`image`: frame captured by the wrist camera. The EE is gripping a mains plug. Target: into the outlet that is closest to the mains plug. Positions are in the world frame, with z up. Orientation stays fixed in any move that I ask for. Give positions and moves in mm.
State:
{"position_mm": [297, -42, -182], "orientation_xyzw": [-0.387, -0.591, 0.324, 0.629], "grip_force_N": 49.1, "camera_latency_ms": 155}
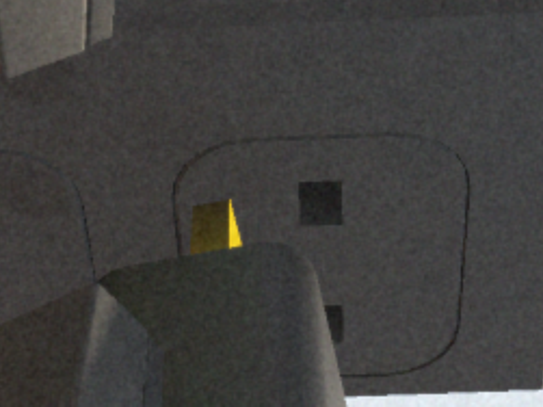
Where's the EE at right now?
[297, -42, -182]
